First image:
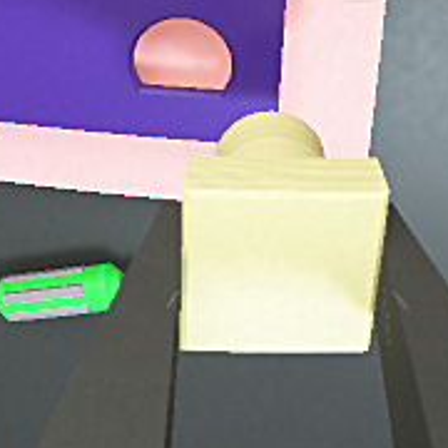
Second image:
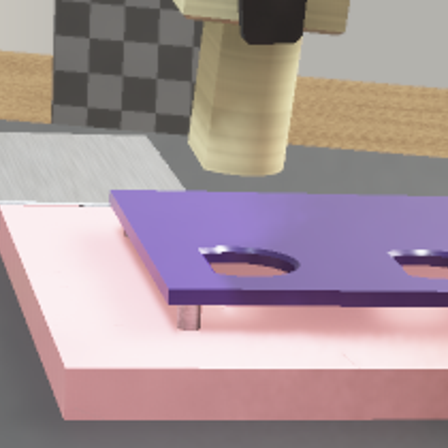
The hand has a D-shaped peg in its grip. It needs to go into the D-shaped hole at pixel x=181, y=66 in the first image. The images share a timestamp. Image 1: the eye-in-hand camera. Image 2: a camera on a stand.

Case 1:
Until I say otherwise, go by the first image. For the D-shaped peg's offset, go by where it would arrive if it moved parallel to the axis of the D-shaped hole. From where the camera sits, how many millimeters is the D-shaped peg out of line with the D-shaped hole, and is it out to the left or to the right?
23 mm, to the right

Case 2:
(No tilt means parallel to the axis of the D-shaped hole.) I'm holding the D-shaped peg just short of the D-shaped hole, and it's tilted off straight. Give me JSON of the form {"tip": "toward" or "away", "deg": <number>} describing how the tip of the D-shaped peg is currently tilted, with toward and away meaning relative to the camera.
{"tip": "away", "deg": 5}

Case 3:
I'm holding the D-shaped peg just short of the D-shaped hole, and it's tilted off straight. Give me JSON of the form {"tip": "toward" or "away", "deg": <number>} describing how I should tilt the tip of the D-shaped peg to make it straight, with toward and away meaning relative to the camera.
{"tip": "toward", "deg": 5}

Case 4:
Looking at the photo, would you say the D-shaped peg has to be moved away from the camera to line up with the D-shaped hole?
No

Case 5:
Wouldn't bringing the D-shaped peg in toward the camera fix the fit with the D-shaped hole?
Yes

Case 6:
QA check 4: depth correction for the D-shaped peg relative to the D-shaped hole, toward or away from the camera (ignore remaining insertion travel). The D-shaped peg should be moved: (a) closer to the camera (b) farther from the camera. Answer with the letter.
a

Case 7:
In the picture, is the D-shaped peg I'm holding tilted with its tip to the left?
Yes

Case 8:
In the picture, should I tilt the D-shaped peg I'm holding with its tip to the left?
No

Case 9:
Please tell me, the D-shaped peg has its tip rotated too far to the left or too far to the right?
Too far to the left.
